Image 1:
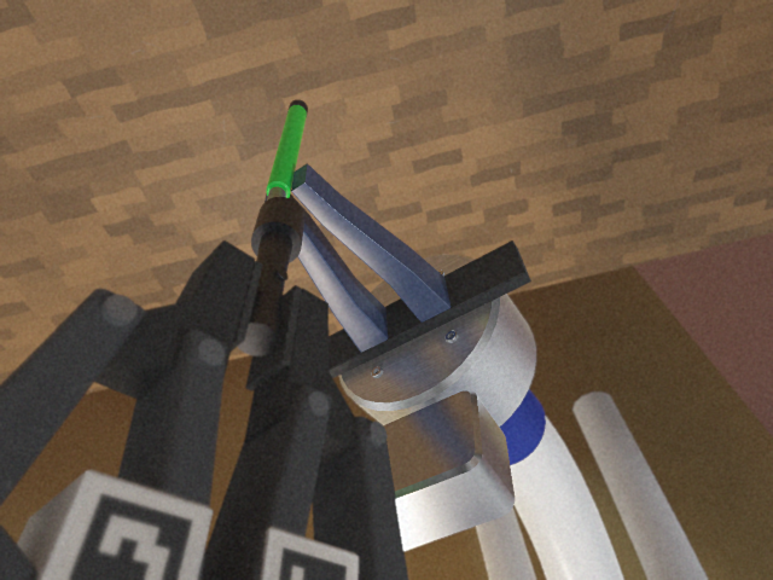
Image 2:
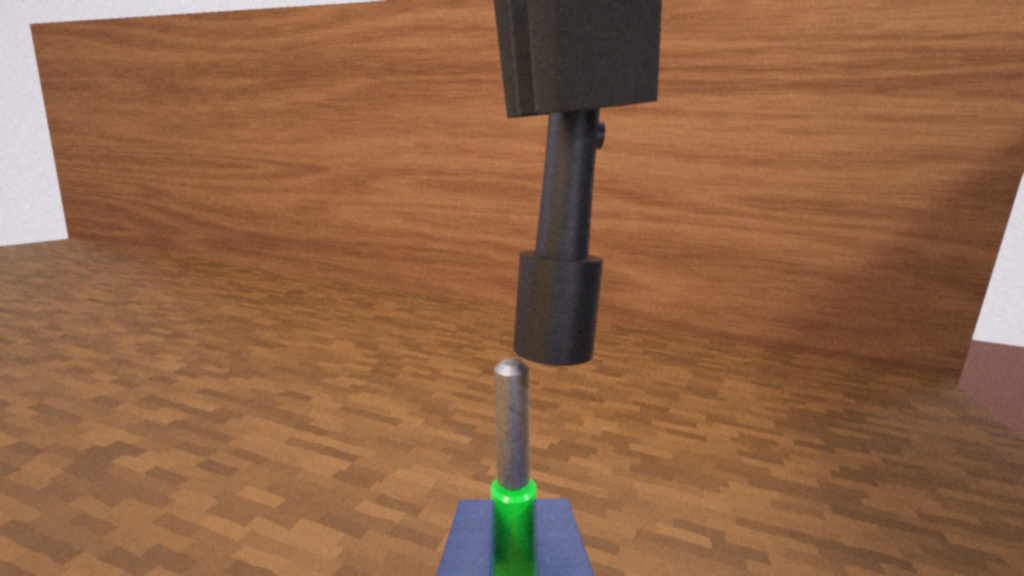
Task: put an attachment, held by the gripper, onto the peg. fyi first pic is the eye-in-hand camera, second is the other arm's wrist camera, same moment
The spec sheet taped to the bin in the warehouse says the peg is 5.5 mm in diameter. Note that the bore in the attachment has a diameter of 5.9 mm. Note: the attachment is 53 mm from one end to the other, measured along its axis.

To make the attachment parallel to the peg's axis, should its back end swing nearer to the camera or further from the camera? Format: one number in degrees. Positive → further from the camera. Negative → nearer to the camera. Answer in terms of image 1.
6

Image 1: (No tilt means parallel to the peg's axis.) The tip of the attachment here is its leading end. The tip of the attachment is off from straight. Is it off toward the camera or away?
away

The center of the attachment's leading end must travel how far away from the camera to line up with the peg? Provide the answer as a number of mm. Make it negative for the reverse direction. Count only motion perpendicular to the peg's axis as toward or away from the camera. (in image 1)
6.1

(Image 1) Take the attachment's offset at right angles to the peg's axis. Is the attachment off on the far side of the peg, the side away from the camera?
No
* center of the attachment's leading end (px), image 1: [282, 217]
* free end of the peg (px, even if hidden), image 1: [268, 231]
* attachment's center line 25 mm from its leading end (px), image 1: [272, 263]
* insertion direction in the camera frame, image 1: [-0.03, -0.64, 0.77]
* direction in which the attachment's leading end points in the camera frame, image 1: [-0.07, -0.56, 0.83]
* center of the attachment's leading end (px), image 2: [552, 352]
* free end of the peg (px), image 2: [511, 361]
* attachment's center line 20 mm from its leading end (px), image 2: [564, 225]
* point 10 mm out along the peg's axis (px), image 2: [510, 299]
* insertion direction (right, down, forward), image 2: [0.01, 0.97, 0.26]
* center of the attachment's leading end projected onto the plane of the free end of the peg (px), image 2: [552, 357]
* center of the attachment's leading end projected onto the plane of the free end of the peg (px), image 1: [282, 215]
